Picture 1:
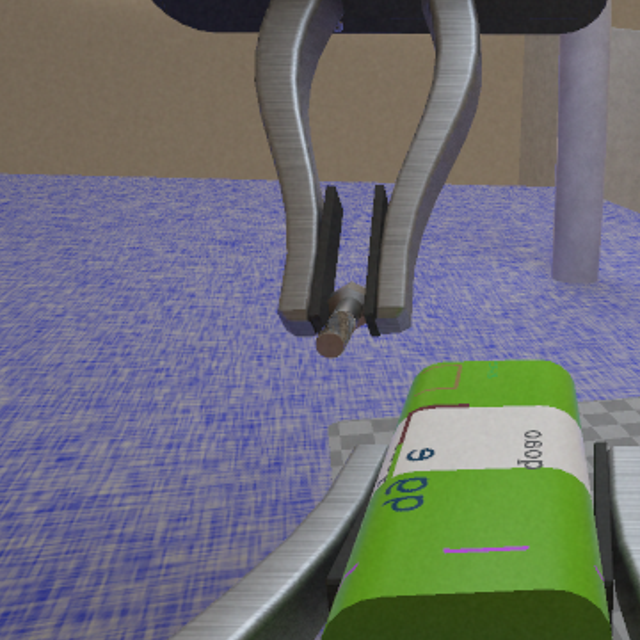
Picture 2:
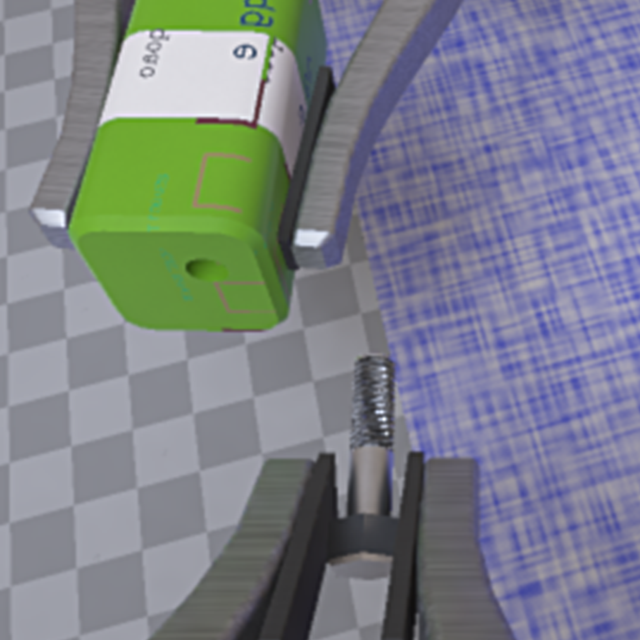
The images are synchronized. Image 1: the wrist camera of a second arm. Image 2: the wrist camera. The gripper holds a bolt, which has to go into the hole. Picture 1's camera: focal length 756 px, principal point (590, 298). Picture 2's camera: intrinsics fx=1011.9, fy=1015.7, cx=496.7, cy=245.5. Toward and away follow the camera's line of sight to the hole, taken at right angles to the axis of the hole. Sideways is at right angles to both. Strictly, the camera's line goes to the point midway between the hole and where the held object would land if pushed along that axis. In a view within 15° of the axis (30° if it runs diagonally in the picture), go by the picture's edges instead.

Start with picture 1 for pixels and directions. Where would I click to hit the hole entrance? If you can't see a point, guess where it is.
(467, 420)
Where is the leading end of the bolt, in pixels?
(329, 345)
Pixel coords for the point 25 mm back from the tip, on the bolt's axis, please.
(351, 307)
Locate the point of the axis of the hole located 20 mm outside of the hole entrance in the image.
(475, 377)
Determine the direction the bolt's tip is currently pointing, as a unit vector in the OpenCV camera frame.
[0.12, 0.30, -0.95]
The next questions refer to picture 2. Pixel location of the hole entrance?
(207, 270)
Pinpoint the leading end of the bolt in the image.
(375, 361)
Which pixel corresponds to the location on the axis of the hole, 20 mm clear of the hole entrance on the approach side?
(183, 387)
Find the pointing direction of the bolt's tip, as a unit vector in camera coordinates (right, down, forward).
[-0.03, -0.84, 0.54]
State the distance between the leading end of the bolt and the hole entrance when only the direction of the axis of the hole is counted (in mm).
19 mm
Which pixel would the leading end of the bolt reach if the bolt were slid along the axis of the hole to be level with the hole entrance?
(385, 245)
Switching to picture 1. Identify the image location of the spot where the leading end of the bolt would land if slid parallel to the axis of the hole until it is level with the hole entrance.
(303, 384)
